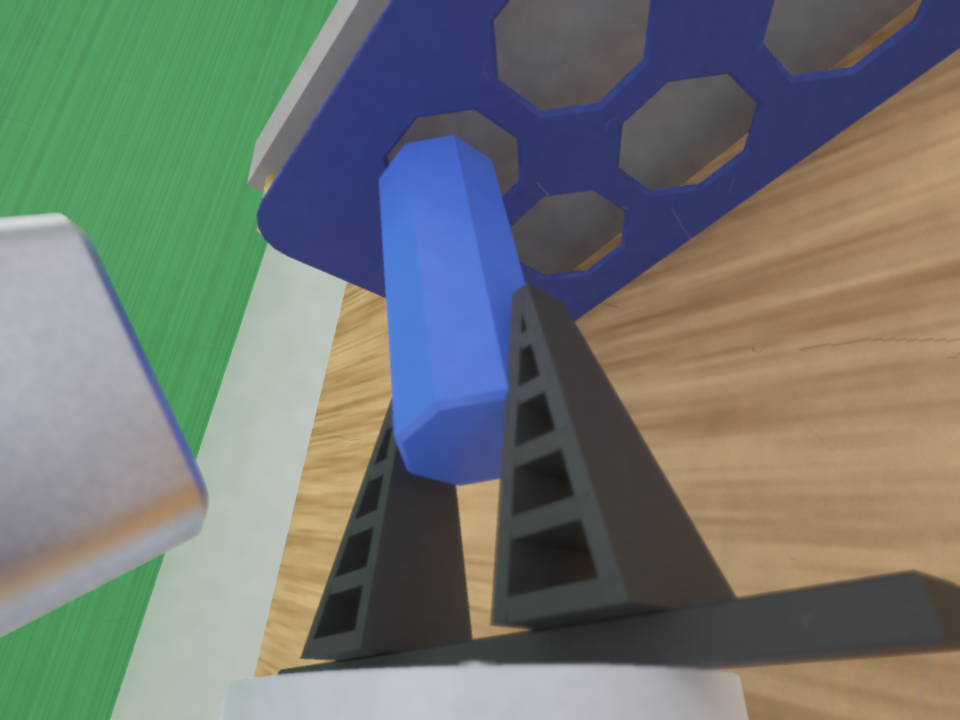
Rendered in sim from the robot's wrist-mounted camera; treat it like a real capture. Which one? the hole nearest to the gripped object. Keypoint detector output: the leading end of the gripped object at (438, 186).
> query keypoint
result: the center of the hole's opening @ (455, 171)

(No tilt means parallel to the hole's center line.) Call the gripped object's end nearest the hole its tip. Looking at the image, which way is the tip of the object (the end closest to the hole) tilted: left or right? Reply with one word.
left

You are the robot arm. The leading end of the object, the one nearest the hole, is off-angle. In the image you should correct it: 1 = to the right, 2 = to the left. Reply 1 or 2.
1

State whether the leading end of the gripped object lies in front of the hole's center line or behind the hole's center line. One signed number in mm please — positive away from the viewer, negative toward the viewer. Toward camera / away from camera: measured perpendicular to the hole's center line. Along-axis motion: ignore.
1.9

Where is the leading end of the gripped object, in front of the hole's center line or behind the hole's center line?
behind

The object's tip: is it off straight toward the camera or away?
Away, by 5°.

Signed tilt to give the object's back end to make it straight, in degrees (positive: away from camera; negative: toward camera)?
+5°

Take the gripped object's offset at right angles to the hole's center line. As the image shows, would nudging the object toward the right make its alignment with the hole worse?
No

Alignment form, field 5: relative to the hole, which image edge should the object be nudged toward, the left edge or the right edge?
Right edge

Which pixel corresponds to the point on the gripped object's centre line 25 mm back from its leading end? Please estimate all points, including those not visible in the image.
(448, 246)

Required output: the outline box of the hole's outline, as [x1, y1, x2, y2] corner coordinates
[388, 113, 519, 220]

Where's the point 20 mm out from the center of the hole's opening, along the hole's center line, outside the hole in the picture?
(459, 223)

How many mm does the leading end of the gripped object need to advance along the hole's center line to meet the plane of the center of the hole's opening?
3.4 mm

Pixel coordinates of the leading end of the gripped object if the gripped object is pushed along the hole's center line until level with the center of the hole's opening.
(437, 178)

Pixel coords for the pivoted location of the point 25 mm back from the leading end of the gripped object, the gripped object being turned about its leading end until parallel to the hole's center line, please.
(442, 253)
